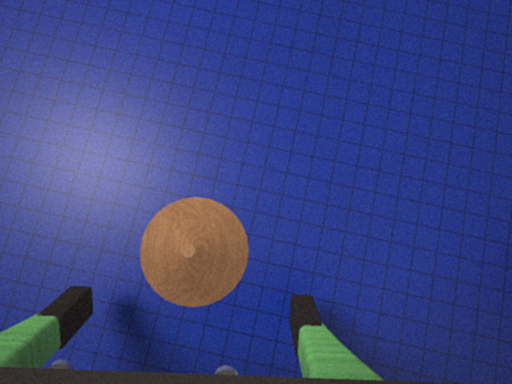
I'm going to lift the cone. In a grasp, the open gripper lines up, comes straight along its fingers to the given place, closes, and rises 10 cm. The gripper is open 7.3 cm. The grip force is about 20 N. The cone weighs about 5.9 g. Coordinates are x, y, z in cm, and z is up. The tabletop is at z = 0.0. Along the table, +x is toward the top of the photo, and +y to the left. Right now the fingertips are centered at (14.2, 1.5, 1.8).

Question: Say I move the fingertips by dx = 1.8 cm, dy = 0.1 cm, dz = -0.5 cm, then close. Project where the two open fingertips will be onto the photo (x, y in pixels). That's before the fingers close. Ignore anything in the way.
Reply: (98, 250) and (283, 258)

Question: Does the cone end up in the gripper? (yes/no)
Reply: no
